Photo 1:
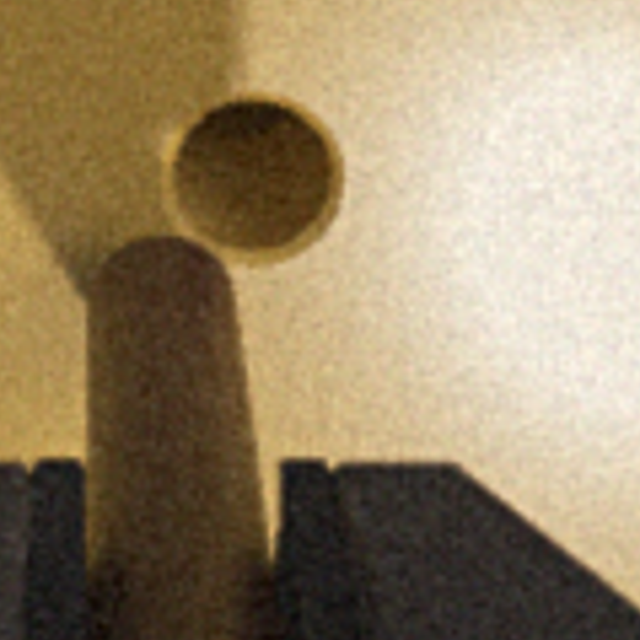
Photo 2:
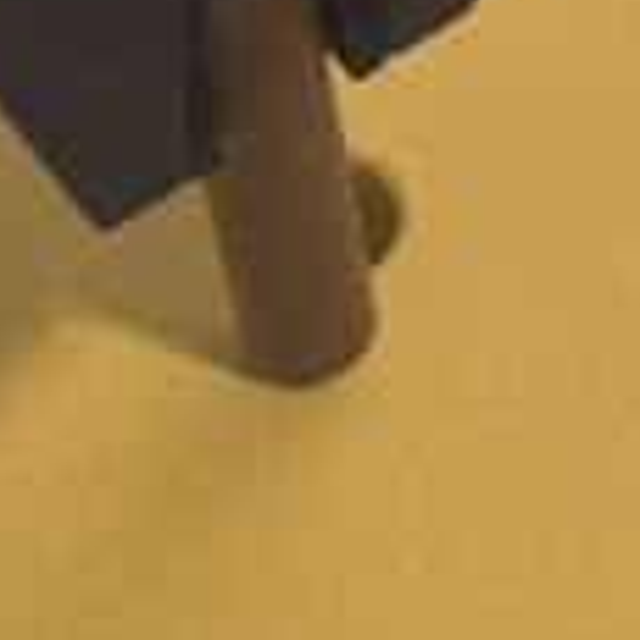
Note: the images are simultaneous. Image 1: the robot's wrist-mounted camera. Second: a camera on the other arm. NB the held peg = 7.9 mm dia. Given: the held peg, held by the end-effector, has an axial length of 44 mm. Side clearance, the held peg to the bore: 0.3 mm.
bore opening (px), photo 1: x=252, y=180
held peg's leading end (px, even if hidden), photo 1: x=162, y=301
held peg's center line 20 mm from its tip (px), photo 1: x=173, y=483
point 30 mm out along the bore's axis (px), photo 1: x=298, y=443
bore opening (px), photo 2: x=324, y=216
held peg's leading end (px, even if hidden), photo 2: x=309, y=324
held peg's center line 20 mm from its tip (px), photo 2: x=271, y=155
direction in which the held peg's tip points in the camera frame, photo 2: [0.15, 0.42, 0.90]
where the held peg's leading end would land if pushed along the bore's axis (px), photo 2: x=312, y=336
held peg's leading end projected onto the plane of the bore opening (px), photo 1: x=161, y=290

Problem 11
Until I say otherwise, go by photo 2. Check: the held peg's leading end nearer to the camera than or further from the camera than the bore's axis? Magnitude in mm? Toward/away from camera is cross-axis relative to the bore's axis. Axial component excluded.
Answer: 7.5 mm nearer

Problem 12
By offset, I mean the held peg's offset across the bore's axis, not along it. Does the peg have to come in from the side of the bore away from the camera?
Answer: No

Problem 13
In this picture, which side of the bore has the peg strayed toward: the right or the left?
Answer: It has strayed toward the left.
